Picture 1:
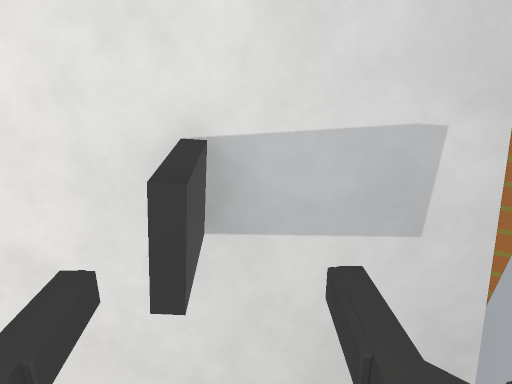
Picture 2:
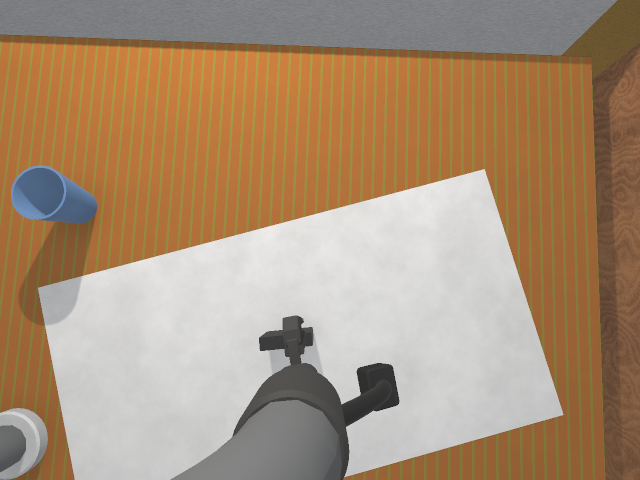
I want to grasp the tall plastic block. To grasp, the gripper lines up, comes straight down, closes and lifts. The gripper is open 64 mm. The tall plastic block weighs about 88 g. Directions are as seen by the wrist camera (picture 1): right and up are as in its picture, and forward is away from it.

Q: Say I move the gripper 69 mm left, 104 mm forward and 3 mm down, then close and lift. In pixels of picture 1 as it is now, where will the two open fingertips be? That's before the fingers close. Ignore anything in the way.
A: (52, 244) and (168, 242)

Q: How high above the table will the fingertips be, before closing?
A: 49 mm

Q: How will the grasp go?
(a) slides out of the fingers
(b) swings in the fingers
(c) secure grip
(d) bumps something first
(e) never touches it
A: d

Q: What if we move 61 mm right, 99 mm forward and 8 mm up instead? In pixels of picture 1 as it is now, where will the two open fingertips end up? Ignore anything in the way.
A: (287, 226) and (404, 225)

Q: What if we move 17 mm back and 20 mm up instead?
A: (68, 218) and (339, 215)
